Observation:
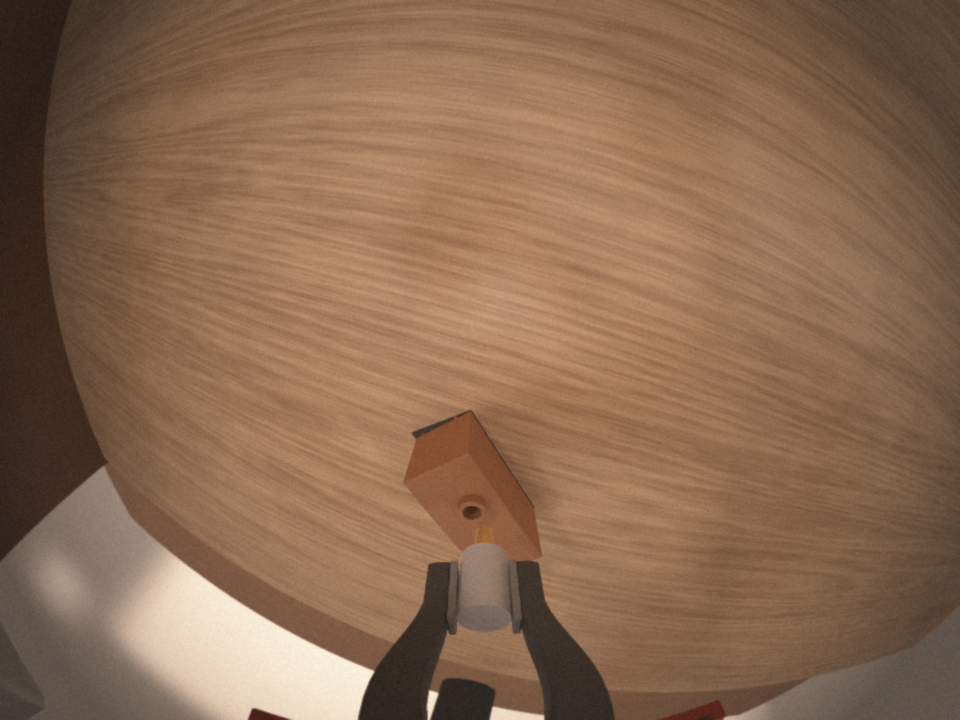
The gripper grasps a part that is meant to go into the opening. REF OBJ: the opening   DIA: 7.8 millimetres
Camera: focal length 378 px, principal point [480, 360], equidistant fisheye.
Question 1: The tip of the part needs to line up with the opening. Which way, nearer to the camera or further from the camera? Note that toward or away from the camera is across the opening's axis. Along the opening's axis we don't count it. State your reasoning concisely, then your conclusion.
Tip at [484, 531], opening at [472, 513]
Gap along the axis ≈ 13.6 mm
Pushed straight in, it lands at [484, 508]
Its miss has a component of 4.6 px nearer to the camera
Scale that way ≈ 1.83 px/mm
Offset = 4.6 / 1.83 = 2.5 mm
Answer: Further

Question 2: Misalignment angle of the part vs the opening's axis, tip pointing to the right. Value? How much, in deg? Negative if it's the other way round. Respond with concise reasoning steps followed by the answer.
Tip at [484, 531]
30 mm back along its center line: [484, 594]
If it were straight, that would be at [484, 594]
The difference has a component of 0.9 px to the left
At about 3.2 px/mm, that's 0.9 / 3.2 = 0.3 mm
Its tail end leans asin(0.3 / 30) = 1° that way, so its tip points to the right
Answer: 1
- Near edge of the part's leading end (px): [484, 525]
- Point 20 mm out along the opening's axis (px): [470, 547]
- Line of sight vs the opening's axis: 41 degrees
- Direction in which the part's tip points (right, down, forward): [0.01, -0.32, 0.95]
